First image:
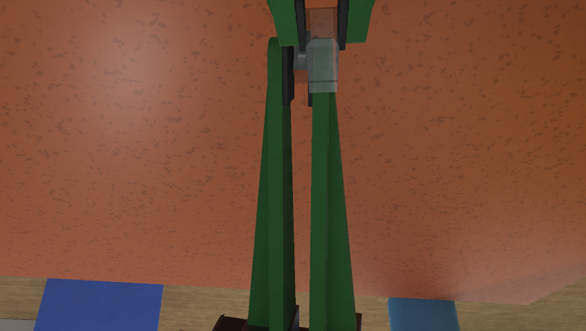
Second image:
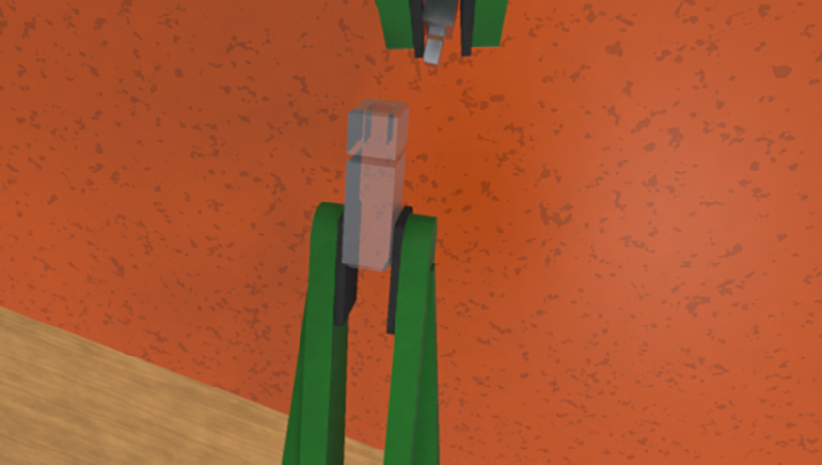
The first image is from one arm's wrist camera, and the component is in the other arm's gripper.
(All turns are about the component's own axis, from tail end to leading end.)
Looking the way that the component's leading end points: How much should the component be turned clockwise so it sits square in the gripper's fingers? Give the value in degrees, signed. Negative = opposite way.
-1
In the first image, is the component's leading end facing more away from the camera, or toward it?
toward
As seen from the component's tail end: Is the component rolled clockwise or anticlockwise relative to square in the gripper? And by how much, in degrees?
clockwise, 1°
